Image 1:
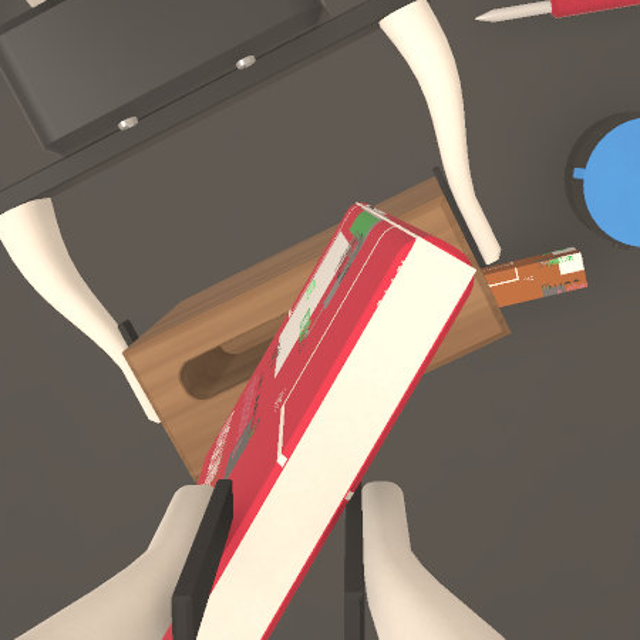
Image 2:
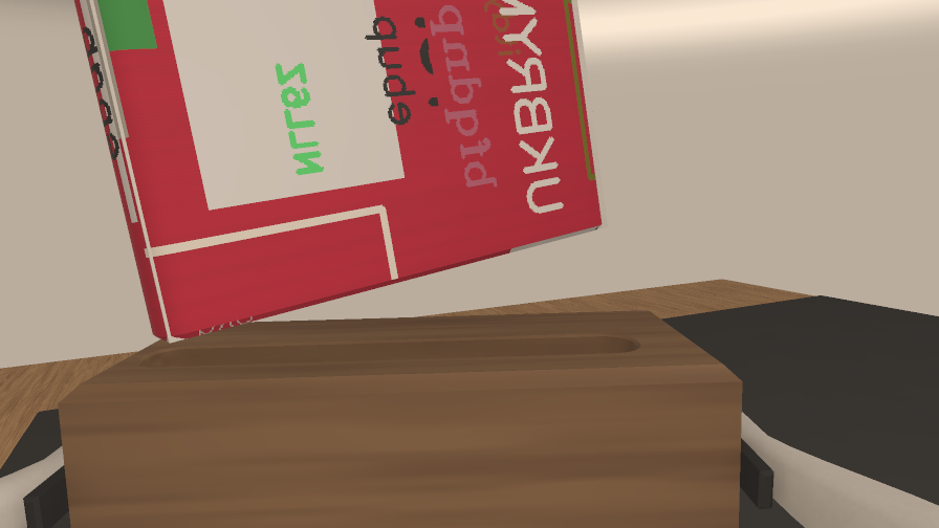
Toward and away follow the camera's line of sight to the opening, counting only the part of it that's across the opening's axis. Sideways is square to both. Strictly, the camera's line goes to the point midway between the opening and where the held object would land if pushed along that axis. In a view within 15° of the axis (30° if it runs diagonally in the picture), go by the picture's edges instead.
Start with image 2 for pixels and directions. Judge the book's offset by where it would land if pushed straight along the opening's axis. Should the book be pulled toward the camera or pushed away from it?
pushed

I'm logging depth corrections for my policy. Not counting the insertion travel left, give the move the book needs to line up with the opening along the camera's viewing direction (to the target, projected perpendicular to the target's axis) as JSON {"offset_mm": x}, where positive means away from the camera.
{"offset_mm": 0.7}

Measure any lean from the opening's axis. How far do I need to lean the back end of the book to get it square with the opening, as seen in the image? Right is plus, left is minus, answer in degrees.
8°

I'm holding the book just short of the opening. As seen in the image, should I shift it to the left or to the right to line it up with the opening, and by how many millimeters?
To the left, 4.6 mm

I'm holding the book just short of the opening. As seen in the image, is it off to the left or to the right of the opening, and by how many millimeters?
To the right, 4.6 mm
